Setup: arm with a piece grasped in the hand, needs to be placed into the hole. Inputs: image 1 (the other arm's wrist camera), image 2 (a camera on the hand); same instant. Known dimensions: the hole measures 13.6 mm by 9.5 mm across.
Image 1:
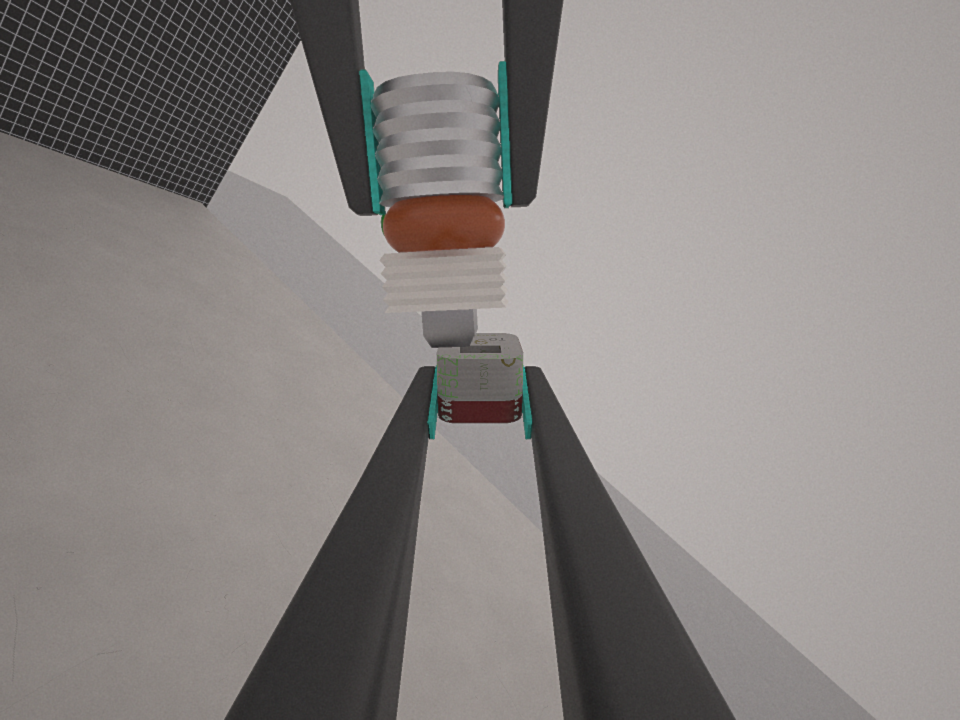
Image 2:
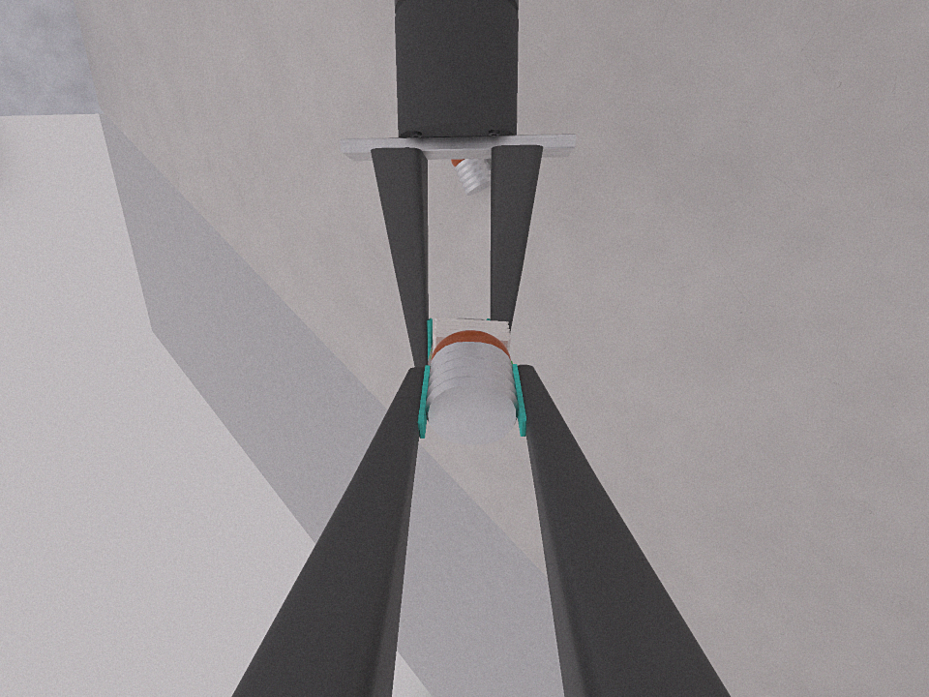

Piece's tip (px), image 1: (452, 344)
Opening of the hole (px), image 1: (480, 349)
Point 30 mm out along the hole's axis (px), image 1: (480, 255)
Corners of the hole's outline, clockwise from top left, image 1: (459, 345), (500, 345), (501, 352), (458, 352)
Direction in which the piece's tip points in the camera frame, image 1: [0.05, 0.98, 0.21]
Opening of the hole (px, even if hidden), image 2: (456, 371)
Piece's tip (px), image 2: (470, 325)
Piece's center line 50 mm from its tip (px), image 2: (471, 397)
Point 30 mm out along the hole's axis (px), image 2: (451, 408)
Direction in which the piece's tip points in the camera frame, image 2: [0.00, -0.53, 0.85]
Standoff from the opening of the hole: 0.0087 m
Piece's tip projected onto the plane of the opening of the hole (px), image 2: (471, 317)
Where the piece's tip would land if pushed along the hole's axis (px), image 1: (452, 376)
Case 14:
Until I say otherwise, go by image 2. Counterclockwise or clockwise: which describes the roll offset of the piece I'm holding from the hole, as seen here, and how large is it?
Clockwise, 5°.
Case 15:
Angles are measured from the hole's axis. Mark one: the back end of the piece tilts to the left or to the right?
right
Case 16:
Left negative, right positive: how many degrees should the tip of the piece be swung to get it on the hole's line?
4°
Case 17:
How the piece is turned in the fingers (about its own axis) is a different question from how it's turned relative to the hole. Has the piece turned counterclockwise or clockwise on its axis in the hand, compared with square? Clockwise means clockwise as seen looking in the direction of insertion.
Clockwise
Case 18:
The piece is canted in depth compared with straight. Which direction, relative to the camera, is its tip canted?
Toward the camera
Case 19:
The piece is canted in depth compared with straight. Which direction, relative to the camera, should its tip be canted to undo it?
Away from the camera
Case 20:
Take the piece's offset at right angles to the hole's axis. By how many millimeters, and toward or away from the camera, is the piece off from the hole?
29.4 mm toward the camera.
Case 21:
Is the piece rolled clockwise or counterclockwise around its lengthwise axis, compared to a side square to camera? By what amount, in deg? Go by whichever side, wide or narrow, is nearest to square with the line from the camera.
Clockwise, 5°
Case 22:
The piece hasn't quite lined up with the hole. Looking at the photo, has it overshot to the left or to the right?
It has overshot to the right.
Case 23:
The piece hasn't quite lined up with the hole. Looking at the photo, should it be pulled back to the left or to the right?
It should be pulled back to the left.
